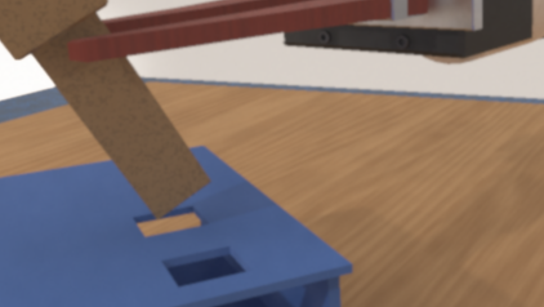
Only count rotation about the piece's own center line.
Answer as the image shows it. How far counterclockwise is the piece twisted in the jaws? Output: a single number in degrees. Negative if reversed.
-24
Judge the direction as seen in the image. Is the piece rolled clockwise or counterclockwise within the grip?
clockwise
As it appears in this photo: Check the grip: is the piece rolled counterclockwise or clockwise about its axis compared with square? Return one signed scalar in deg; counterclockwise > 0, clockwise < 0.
-24
